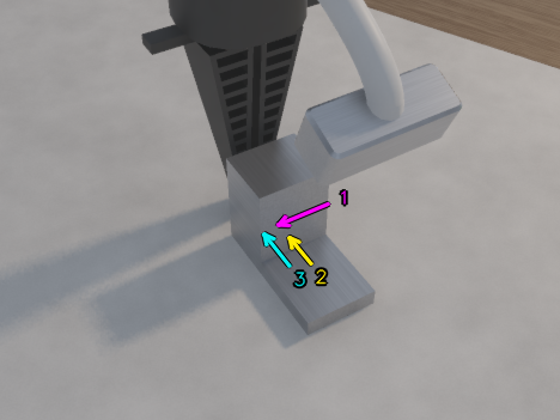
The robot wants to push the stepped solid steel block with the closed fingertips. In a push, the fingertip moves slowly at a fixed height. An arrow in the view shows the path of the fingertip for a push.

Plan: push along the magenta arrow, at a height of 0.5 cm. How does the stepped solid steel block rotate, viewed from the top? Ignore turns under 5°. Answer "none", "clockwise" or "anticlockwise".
anticlockwise

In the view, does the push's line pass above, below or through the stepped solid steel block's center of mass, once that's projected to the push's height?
Above it

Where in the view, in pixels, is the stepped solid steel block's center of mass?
[285, 219]

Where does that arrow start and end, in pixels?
From [328, 204] to [278, 224]
